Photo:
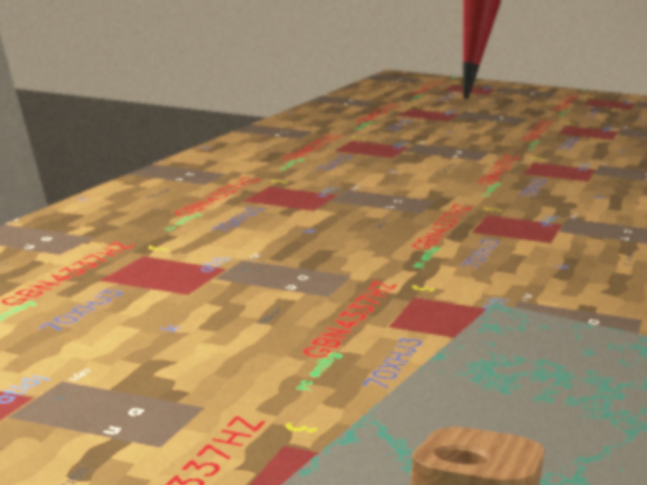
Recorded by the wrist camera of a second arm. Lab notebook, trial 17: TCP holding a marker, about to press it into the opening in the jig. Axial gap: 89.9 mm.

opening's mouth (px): (461, 454)
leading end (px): (465, 98)
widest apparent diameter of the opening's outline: 50 px
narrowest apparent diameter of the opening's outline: 16 px
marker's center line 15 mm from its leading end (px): (477, 28)
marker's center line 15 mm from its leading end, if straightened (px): (472, 24)
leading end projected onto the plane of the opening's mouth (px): (434, 447)
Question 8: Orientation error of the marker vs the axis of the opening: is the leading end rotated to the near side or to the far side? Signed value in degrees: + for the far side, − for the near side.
-11
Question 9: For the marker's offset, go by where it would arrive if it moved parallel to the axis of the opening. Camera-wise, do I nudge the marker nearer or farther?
nearer
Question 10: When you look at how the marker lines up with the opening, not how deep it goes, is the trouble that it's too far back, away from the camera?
Yes
